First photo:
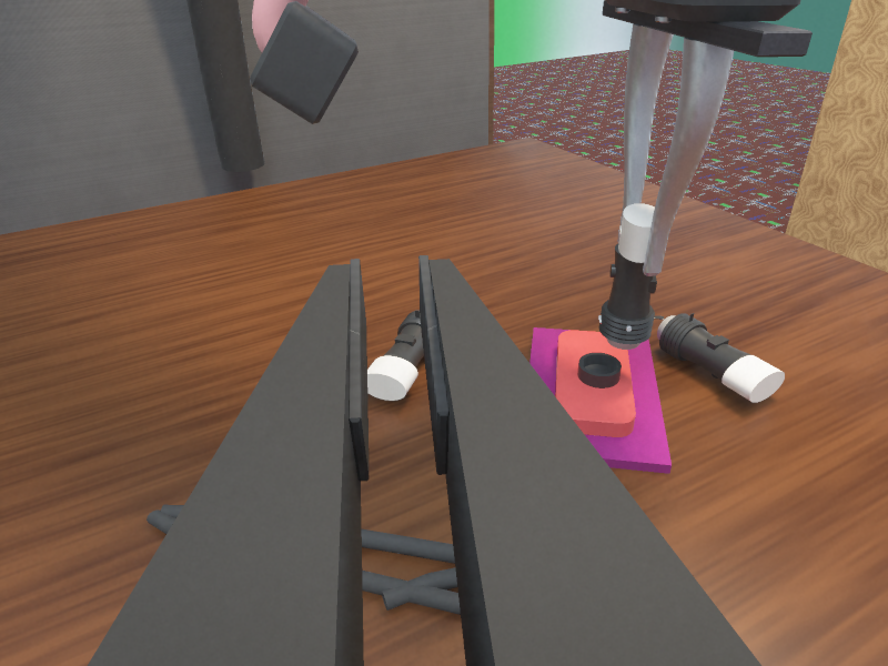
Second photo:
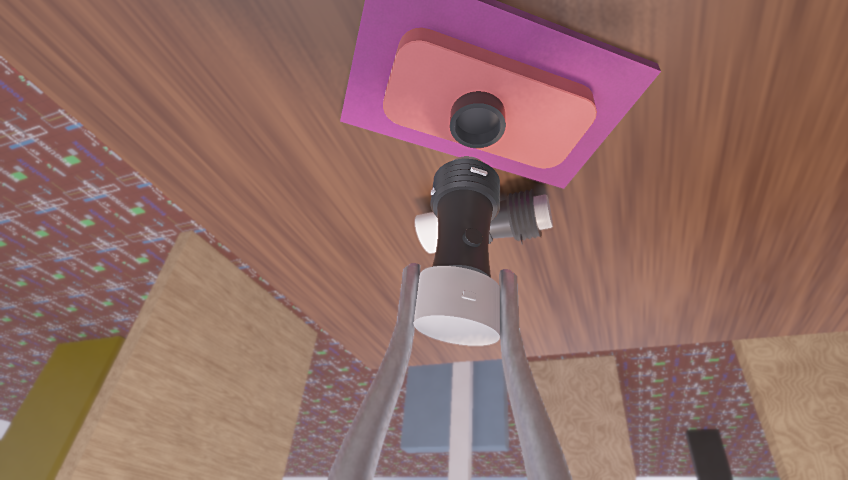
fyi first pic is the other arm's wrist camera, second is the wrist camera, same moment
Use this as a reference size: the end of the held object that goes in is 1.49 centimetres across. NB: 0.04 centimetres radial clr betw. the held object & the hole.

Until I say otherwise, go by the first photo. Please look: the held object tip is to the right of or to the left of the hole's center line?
right

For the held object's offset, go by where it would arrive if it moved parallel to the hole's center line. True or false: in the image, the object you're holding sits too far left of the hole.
False

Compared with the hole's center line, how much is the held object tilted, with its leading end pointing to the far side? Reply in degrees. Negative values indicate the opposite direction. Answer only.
1

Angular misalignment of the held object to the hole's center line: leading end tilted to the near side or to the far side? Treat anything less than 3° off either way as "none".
none
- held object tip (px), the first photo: [623, 340]
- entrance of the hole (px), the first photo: [599, 364]
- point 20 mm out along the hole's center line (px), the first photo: [604, 327]
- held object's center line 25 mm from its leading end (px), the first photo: [630, 291]
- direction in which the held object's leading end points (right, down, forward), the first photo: [0.03, 0.83, 0.55]
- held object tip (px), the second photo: [467, 171]
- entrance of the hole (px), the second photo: [477, 127]
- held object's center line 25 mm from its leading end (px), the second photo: [463, 228]
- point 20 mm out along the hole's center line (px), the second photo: [477, 167]
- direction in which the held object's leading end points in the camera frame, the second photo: [0.08, -0.80, 0.60]
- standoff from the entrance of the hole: 1.4 cm
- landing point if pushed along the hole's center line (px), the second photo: [468, 145]
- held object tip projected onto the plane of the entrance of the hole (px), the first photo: [619, 365]
